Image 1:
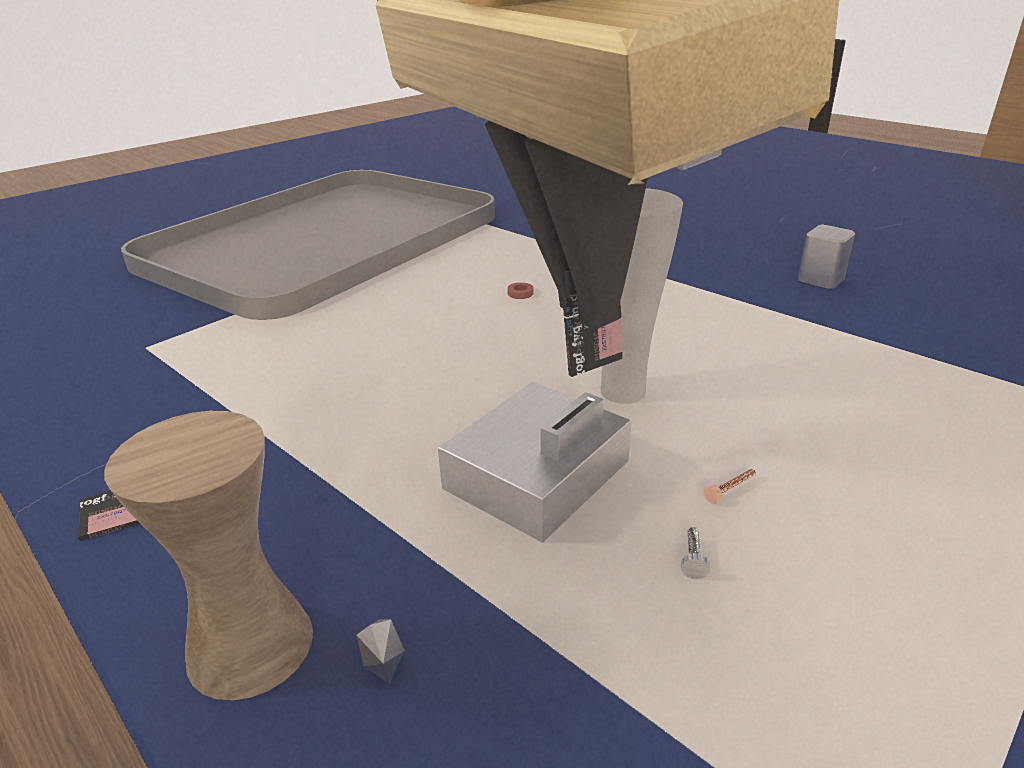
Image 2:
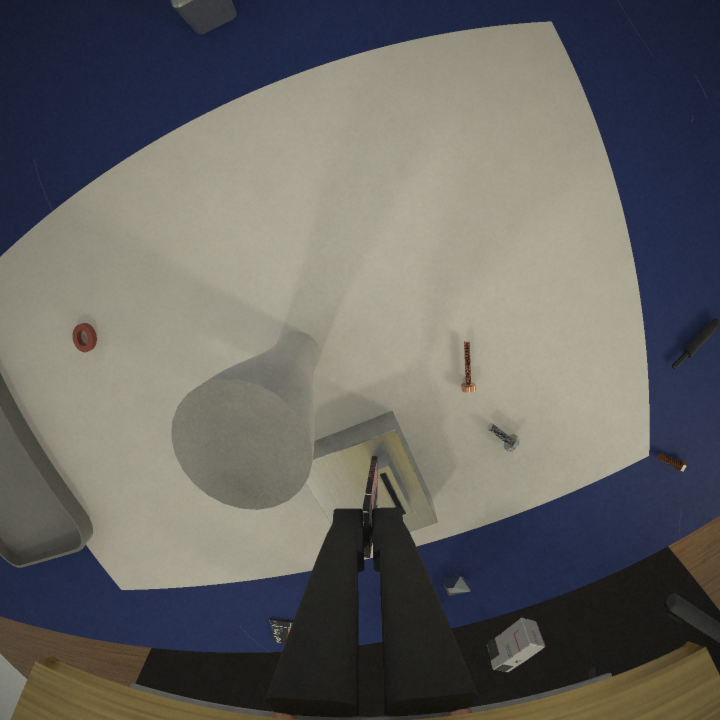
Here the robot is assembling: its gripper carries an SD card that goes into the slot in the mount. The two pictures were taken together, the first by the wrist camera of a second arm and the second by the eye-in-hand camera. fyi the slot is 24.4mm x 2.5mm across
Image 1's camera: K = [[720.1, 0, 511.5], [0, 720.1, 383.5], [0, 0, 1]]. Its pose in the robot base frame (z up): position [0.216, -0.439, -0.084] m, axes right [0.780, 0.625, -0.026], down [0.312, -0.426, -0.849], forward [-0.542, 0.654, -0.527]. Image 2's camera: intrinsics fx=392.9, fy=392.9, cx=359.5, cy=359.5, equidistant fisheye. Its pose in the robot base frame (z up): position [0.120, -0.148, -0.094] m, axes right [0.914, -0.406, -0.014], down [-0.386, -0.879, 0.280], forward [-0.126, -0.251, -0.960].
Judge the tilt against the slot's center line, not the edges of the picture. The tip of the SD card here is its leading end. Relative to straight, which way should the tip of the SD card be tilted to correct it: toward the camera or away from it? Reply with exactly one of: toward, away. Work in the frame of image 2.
away
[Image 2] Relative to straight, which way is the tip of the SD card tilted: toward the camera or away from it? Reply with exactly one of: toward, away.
toward
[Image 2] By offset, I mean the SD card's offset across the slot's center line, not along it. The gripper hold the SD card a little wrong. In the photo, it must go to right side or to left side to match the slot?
Right side
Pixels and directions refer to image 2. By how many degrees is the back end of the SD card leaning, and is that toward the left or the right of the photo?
6°, toward the left.
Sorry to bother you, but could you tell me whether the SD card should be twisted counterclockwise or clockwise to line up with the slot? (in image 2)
Counterclockwise
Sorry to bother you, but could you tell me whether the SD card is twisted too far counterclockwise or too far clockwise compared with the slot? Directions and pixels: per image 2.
Clockwise
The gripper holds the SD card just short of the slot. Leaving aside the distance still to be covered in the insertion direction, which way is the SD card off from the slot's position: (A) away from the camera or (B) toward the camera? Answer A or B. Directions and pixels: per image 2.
B
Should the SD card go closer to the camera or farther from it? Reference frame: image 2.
Farther
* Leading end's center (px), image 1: (596, 367)
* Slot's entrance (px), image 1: (572, 412)
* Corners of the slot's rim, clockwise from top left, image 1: (551, 426), (587, 397), (593, 399), (556, 429)
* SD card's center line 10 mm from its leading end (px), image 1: (594, 343)
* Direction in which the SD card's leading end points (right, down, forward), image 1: [0.11, 0.88, 0.46]
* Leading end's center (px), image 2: (374, 480)
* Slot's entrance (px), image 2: (392, 495)
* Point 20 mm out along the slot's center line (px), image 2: (395, 523)
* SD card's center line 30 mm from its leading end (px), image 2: (367, 530)
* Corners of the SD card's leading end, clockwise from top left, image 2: (371, 455), (377, 456), (377, 503), (372, 503)
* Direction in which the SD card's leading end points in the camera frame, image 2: [0.12, -0.31, 0.94]
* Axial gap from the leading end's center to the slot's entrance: 11.3 mm
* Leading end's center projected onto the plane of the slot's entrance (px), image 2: (374, 466)
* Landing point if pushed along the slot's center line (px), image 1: (595, 391)
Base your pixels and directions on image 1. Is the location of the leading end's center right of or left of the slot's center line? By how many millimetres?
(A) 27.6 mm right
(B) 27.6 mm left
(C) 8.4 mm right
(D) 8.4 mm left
C
